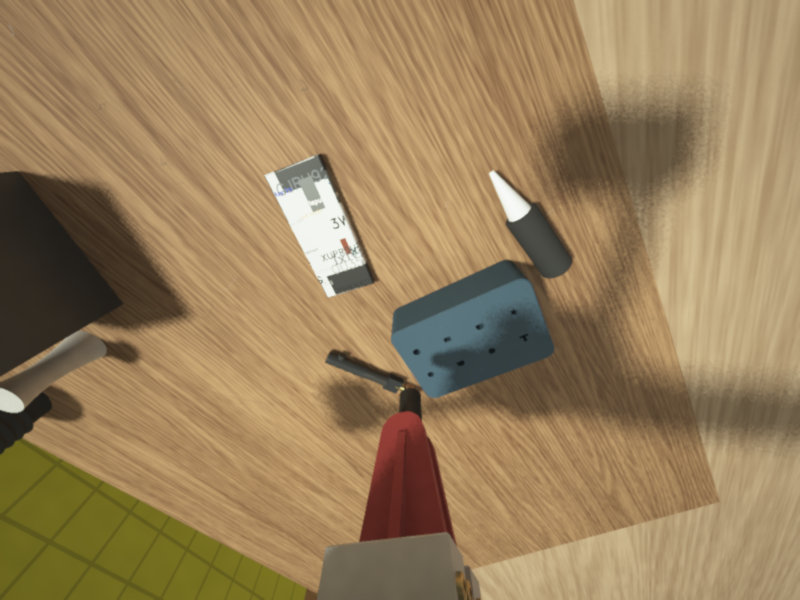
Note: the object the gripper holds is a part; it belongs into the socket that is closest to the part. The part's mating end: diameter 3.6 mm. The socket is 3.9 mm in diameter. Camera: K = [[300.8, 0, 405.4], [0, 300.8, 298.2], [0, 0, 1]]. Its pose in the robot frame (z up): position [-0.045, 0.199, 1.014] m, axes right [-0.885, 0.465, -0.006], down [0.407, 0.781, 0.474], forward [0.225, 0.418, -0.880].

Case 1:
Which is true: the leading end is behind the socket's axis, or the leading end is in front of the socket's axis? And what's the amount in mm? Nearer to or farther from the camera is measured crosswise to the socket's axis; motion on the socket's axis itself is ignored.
behind, 1 mm
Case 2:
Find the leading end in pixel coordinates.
[410, 386]
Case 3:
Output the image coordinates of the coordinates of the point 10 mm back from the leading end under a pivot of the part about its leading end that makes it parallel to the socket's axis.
[410, 403]
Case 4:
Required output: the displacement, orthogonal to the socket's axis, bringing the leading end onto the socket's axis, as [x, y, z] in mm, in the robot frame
[-3.7, 0.8, 0.0]
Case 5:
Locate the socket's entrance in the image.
[416, 352]
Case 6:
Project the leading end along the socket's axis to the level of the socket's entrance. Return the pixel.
[409, 353]
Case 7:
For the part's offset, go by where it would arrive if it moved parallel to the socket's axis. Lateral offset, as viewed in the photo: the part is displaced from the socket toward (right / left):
Left
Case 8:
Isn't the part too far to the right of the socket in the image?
No
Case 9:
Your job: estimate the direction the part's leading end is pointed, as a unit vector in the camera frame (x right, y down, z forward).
[0.00, -0.52, 0.85]
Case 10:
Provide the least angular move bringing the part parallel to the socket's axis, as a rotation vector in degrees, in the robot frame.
[3, -1, 0]
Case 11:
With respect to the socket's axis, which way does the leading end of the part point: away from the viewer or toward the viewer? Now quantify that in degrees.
toward, 3°
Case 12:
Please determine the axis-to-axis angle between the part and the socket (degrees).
3°
